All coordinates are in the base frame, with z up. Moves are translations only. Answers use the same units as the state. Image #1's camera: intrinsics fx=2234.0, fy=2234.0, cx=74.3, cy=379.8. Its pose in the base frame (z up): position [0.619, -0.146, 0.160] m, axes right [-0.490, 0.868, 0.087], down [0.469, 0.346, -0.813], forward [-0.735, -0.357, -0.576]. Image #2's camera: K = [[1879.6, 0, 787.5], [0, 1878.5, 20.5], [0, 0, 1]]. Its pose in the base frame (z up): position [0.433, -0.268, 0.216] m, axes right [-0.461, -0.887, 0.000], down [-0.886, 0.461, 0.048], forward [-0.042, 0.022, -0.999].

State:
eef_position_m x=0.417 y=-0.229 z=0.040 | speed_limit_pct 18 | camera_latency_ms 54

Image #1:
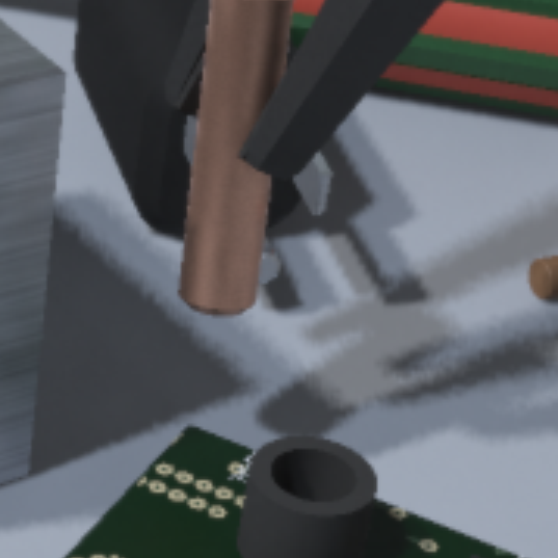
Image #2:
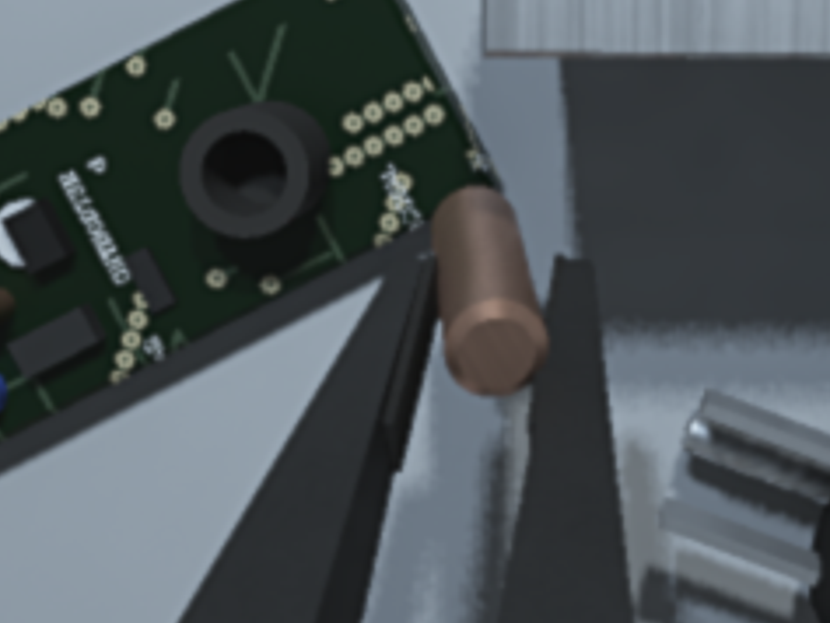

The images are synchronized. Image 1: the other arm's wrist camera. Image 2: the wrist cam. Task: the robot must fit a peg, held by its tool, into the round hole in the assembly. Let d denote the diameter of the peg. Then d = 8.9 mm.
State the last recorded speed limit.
18%
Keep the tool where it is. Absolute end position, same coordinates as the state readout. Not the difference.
x=0.417 y=-0.229 z=0.040
